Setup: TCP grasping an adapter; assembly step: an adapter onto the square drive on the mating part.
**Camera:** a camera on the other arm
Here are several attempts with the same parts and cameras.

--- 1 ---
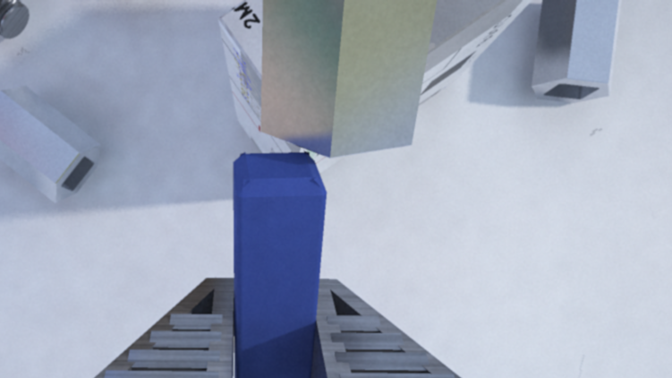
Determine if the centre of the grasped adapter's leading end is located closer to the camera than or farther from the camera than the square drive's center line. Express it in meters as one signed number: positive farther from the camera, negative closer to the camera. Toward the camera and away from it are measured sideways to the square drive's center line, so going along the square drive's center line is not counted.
0.0115
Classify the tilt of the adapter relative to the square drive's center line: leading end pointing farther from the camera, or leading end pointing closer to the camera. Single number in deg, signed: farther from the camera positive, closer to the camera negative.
4
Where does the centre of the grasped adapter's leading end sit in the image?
(338, 122)

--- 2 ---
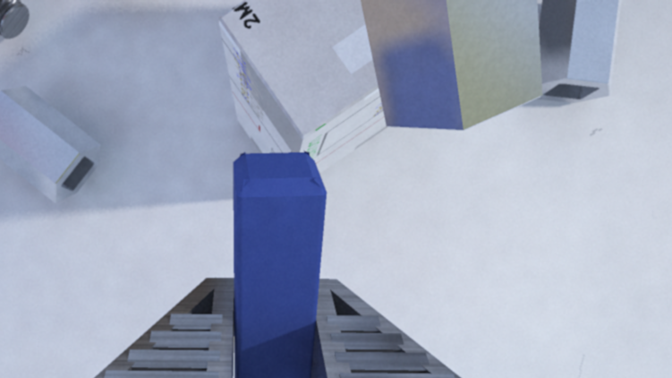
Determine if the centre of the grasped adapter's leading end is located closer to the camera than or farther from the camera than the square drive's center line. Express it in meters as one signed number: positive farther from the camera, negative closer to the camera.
0.0204
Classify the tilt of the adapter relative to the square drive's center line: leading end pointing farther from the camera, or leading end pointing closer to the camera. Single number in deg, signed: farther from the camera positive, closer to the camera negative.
5
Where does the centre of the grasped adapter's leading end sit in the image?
(459, 96)

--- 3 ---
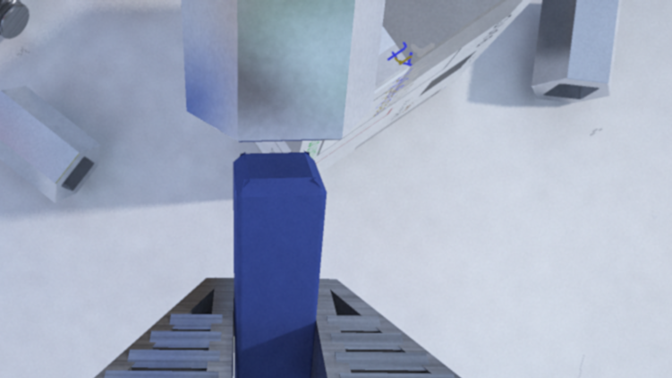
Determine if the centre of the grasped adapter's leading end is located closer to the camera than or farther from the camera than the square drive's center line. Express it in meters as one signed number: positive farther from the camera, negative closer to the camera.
0.0000
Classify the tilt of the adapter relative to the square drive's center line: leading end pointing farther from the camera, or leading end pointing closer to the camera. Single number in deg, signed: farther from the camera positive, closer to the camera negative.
0
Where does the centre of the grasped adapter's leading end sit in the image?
(280, 111)

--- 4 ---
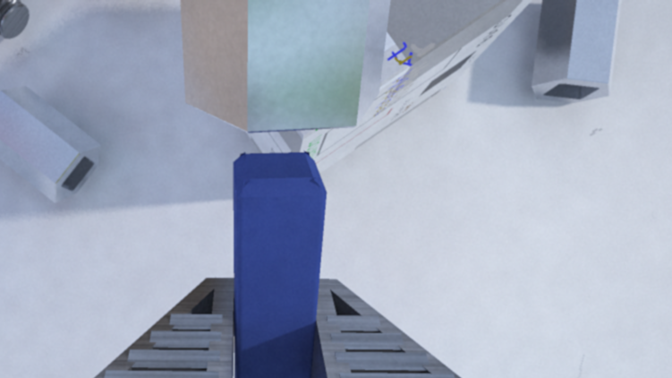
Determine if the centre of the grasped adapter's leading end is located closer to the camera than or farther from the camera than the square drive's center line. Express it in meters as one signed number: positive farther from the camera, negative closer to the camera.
-0.0033
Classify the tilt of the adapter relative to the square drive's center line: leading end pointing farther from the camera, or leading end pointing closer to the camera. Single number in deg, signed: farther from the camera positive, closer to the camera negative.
0
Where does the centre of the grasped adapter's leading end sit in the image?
(283, 100)

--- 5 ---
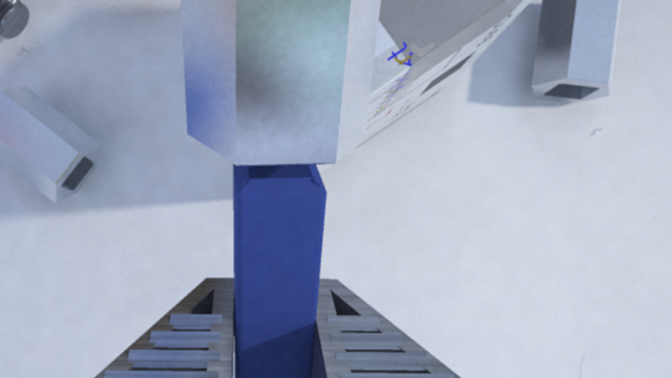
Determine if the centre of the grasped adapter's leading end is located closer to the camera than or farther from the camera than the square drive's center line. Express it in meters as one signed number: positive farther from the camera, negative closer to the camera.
0.0017
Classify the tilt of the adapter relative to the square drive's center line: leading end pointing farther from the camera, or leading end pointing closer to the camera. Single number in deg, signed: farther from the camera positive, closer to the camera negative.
0
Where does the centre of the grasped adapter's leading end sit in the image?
(277, 133)

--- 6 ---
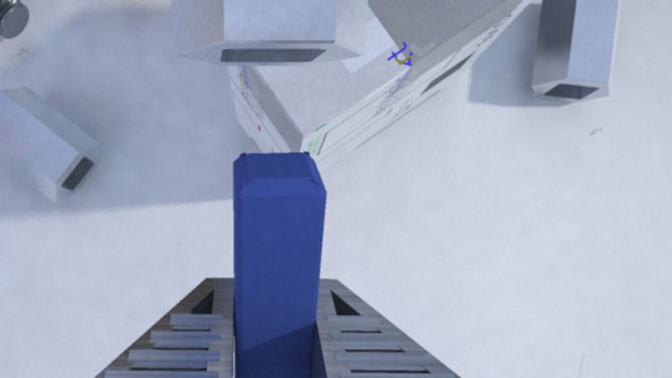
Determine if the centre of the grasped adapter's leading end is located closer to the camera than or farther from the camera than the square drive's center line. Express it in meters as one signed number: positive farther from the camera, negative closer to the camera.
0.0009
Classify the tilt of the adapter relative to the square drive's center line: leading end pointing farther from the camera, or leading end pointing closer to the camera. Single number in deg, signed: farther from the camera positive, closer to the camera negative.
-22
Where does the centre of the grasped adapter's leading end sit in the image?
(270, 56)

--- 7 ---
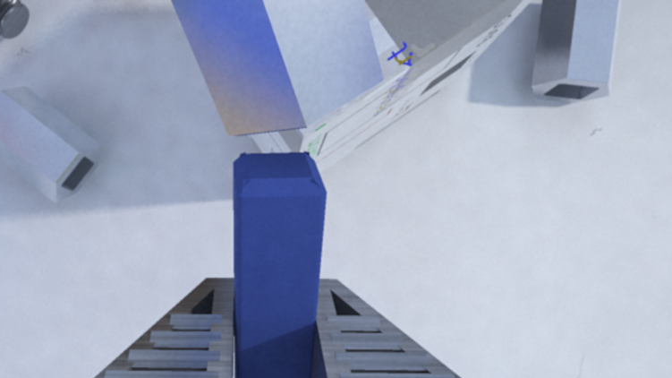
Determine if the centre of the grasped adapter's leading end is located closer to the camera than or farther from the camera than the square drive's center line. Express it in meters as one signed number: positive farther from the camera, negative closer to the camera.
0.0062
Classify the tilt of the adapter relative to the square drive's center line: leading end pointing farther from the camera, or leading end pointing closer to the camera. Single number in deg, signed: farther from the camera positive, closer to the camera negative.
2
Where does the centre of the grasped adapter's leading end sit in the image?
(302, 95)

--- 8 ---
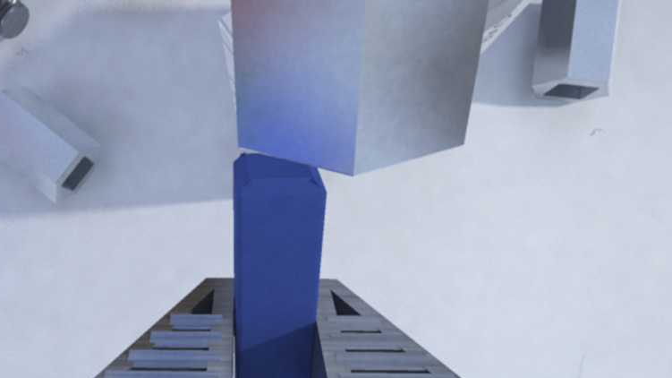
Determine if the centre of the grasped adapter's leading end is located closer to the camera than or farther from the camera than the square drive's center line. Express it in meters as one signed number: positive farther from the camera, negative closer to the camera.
-0.0173
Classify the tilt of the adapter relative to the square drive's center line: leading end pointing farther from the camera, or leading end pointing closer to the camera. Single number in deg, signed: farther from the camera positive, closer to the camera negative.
2
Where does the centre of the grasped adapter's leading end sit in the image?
(345, 123)
